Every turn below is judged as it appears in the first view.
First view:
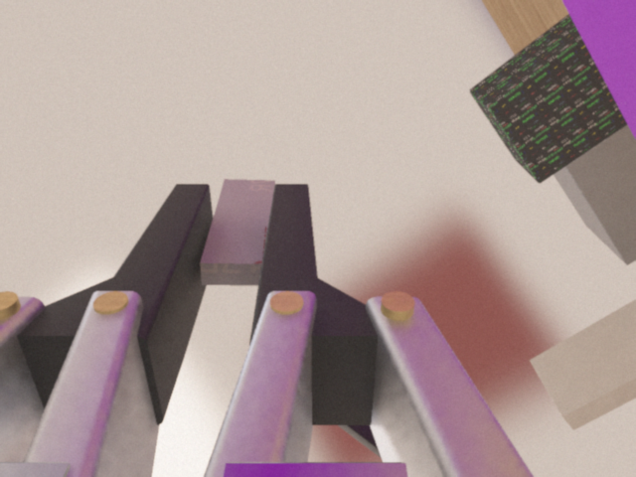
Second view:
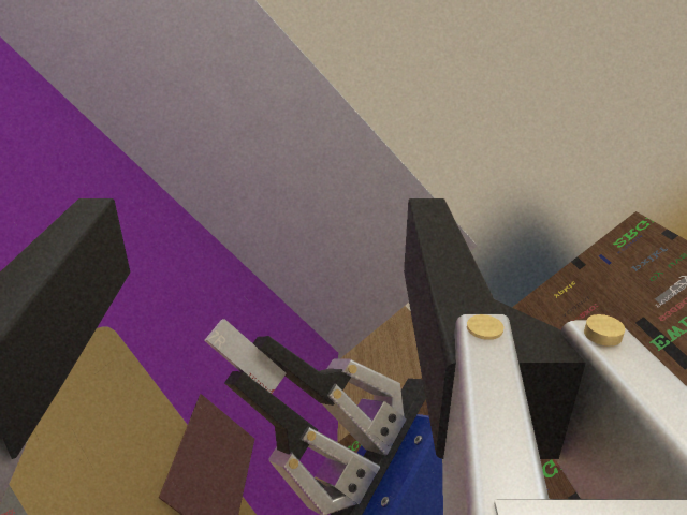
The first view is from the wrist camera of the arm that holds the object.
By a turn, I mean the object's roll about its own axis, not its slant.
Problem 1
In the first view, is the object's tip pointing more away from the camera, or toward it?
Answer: Away
